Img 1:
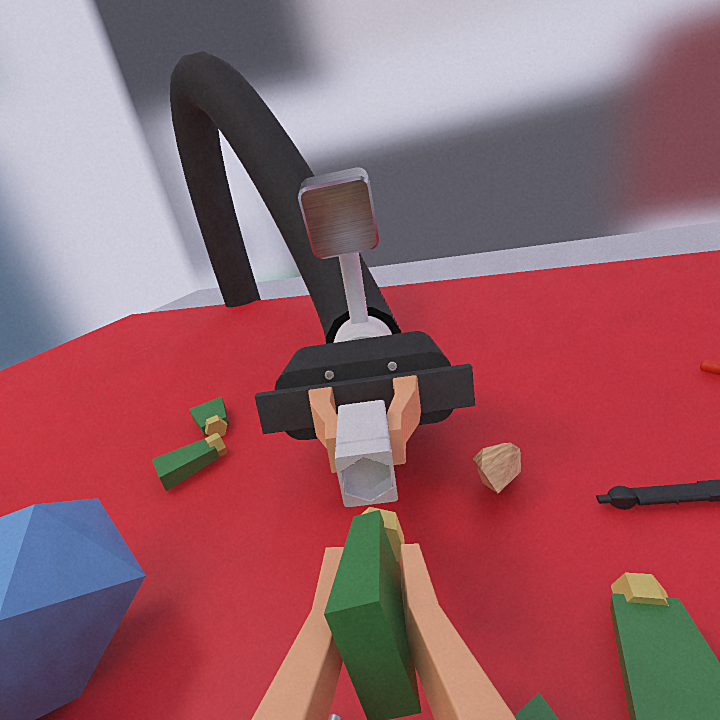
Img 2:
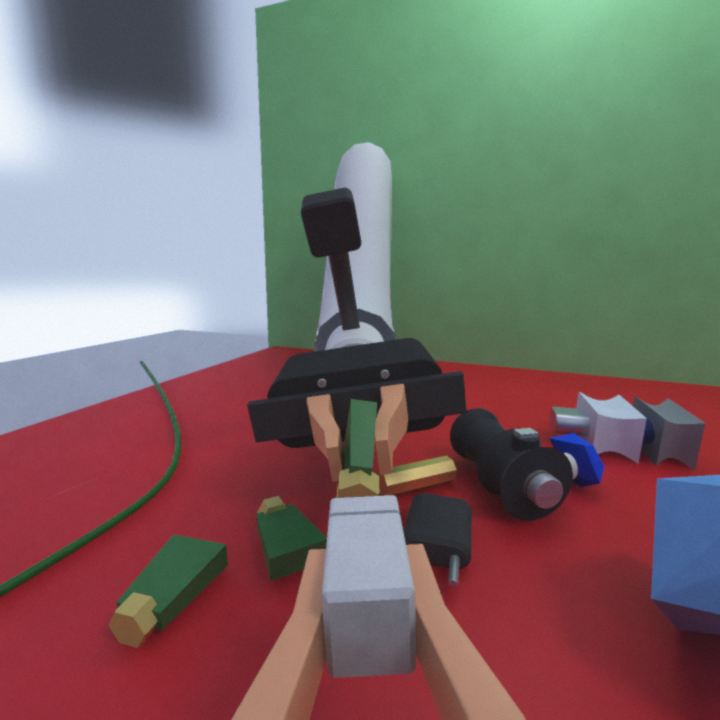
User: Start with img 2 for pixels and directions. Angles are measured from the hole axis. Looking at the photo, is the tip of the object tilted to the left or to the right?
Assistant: To the left.

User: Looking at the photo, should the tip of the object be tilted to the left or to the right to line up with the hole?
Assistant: To the right.

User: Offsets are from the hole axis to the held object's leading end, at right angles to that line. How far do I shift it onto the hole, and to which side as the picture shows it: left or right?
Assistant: 2 mm to the right

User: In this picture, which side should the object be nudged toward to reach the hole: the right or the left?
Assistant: It should be nudged toward the right.

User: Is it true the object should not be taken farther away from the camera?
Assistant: Yes

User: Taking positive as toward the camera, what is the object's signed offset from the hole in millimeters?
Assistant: -3 mm

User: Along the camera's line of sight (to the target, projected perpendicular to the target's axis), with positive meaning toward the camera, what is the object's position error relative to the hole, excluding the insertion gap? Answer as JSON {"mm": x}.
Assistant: {"mm": -3}

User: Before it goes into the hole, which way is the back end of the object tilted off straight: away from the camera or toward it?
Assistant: The back end is tilted 12.2° toward the camera.
